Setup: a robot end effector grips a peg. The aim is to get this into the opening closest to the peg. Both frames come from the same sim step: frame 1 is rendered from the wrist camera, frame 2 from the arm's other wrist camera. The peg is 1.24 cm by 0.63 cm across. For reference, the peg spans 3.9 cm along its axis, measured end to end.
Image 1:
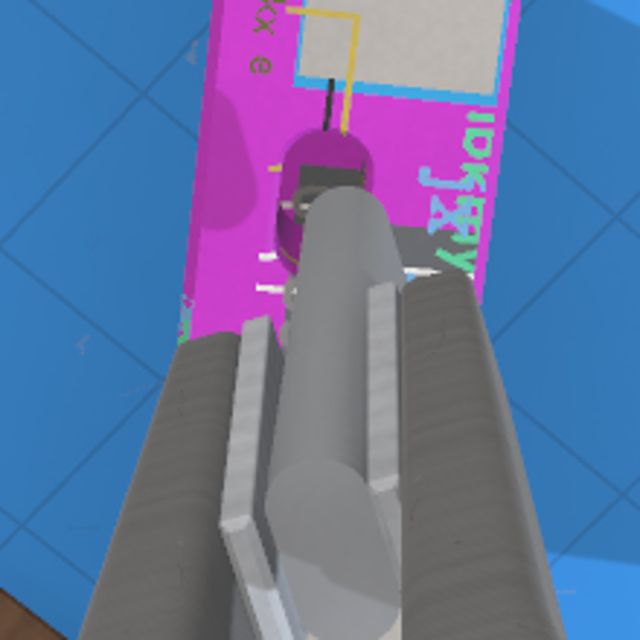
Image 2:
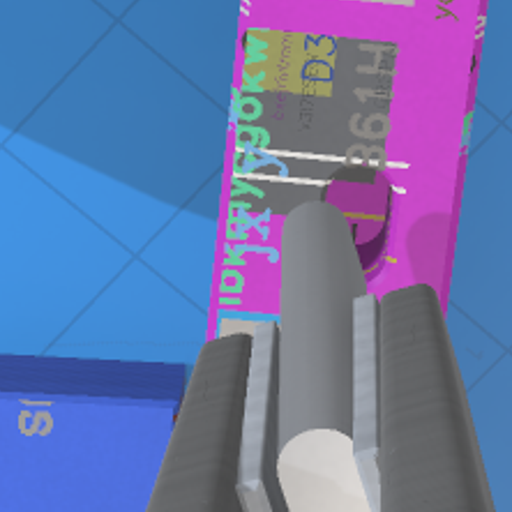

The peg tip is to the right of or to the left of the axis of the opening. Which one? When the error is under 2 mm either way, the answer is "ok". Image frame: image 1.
right

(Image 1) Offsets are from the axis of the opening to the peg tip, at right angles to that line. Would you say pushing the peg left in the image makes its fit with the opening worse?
No

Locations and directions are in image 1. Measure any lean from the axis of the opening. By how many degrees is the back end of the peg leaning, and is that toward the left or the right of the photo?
2°, toward the left.

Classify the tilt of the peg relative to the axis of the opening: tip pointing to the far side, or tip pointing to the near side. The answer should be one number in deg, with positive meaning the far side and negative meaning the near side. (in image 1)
1

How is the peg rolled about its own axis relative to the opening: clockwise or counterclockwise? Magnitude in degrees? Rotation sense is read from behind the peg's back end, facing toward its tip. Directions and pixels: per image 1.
counterclockwise, 22°

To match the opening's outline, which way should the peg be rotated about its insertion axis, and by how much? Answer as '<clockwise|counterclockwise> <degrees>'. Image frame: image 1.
clockwise 22
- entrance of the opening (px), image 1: (320, 209)
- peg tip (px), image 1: (357, 261)
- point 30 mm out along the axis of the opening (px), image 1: (309, 405)
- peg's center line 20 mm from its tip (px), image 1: (346, 392)
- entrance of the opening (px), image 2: (356, 228)
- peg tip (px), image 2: (324, 260)
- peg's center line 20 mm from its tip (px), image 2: (328, 369)
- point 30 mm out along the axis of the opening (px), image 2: (356, 382)
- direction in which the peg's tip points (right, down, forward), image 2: [-0.06, -0.23, 0.97]
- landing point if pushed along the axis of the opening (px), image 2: (326, 224)
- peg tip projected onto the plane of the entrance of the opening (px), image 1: (358, 215)
